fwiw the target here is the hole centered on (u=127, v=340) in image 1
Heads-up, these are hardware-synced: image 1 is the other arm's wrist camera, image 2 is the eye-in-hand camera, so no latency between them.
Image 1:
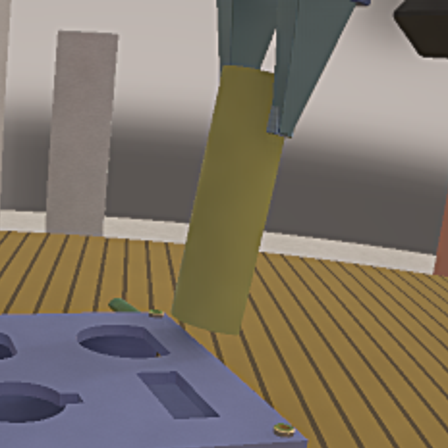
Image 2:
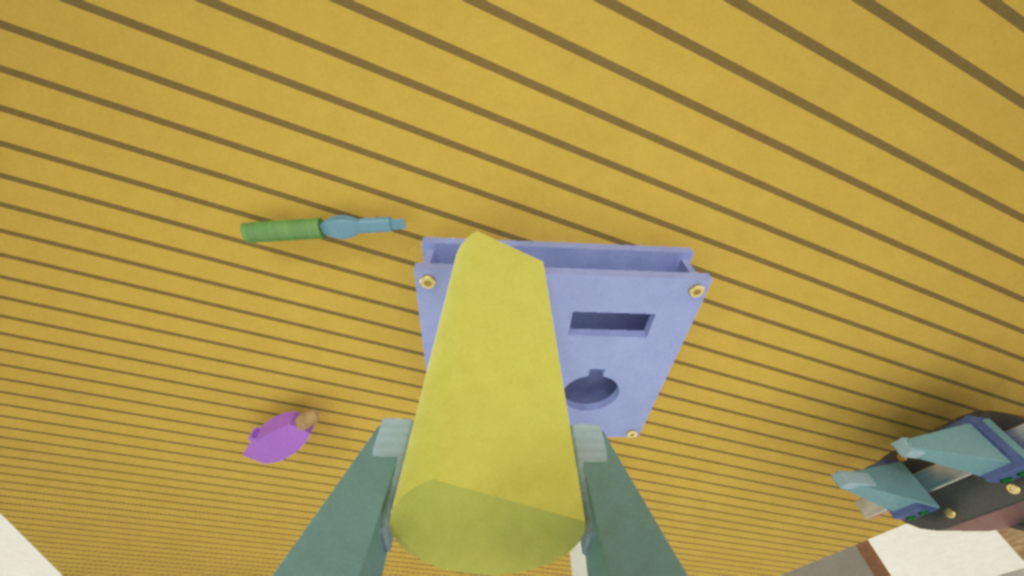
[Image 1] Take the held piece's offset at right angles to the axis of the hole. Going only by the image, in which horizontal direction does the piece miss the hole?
Rightward
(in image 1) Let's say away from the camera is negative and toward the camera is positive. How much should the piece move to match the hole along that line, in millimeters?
+14.2 mm
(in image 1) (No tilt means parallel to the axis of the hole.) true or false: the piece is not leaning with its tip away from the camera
true
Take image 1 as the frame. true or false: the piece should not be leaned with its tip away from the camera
false
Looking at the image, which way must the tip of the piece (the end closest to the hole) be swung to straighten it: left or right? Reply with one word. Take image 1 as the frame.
right
